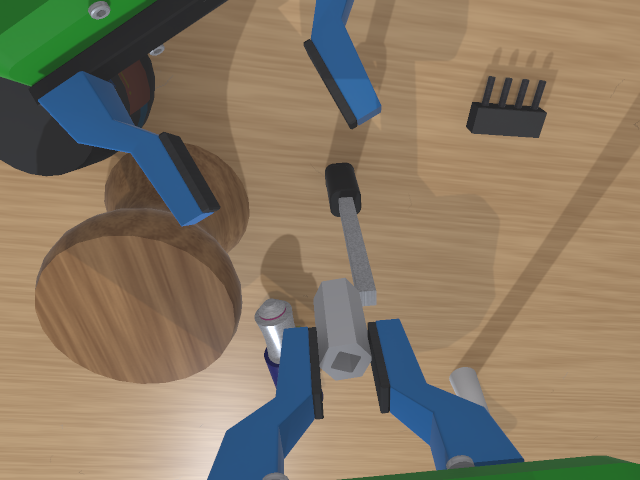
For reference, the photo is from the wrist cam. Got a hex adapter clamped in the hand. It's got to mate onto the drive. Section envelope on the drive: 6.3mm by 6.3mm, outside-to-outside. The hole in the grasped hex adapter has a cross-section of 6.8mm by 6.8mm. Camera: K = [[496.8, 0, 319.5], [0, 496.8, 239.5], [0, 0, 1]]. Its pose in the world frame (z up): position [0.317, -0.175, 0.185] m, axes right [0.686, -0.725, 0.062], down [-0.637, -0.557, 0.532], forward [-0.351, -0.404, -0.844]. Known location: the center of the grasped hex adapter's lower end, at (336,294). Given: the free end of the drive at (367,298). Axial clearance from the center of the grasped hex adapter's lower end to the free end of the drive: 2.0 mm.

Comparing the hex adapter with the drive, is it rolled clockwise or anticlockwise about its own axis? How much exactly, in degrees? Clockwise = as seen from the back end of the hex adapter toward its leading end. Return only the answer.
Clockwise, 24.5 degrees
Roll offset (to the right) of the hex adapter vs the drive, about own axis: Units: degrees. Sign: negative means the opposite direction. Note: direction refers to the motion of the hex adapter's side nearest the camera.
24.5
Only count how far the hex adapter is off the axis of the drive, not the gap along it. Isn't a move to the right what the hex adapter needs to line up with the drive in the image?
Yes
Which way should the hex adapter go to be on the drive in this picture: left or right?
right
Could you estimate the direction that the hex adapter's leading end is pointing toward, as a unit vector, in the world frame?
[0.00, 0.00, -1.00]
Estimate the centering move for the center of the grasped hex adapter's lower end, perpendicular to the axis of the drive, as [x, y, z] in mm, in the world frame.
[4.6, -10.3, 0.0]
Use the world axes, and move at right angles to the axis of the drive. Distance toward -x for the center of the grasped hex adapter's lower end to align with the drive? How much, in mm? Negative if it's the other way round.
-5
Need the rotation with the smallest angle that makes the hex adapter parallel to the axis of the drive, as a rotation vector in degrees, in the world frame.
[0, 0, 0]
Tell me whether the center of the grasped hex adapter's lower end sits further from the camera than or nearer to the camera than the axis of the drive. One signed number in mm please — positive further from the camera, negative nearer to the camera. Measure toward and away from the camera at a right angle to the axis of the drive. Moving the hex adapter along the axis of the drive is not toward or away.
-6
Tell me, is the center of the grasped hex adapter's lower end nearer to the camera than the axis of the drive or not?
Yes
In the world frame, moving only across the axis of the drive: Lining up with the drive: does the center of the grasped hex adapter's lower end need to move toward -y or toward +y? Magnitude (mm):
-y, 10 mm
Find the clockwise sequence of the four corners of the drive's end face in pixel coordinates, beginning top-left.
(357,292), (376,290), (376,305), (357,306)
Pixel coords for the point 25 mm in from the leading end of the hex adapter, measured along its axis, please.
(344,349)
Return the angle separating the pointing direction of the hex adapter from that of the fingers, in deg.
0.2 degrees
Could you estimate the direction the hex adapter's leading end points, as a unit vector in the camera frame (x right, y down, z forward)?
[-0.06, -0.53, 0.85]
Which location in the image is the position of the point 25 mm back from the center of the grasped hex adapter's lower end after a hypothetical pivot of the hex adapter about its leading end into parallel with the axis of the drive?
(344,349)
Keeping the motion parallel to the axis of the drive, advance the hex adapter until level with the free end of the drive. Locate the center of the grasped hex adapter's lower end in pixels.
(335,291)
